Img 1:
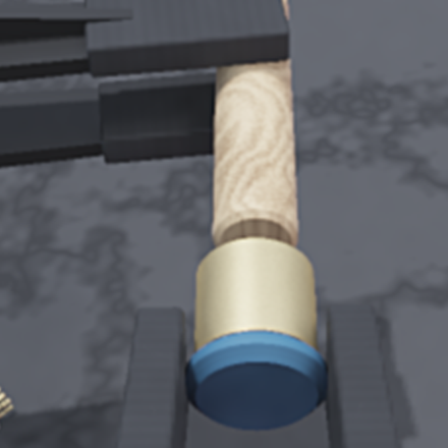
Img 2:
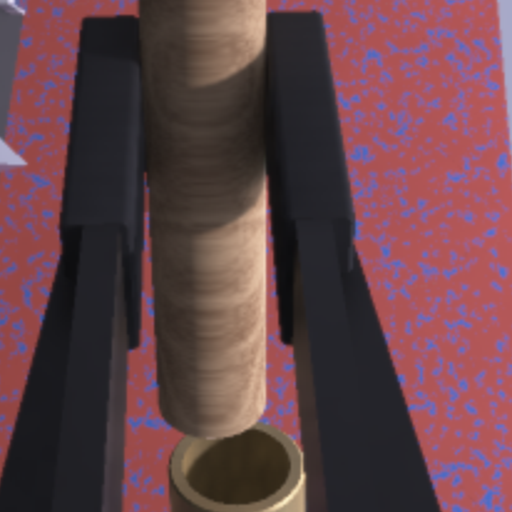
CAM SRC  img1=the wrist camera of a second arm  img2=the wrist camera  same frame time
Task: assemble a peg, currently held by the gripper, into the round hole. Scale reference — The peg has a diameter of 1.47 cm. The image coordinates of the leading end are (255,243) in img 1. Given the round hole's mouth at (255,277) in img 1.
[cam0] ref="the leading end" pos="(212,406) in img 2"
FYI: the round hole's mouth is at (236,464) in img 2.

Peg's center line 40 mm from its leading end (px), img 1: (253,91)
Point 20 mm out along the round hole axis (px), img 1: (254,190)
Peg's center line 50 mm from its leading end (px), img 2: (203,83)
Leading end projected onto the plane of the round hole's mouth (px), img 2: (213,464)
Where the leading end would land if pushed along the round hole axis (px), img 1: (256,289)

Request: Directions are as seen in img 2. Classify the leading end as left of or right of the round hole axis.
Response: Left

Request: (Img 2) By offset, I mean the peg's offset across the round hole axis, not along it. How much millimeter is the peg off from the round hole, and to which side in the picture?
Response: 3 mm to the left

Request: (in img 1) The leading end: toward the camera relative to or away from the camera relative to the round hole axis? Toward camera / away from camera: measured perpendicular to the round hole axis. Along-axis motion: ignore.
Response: Away
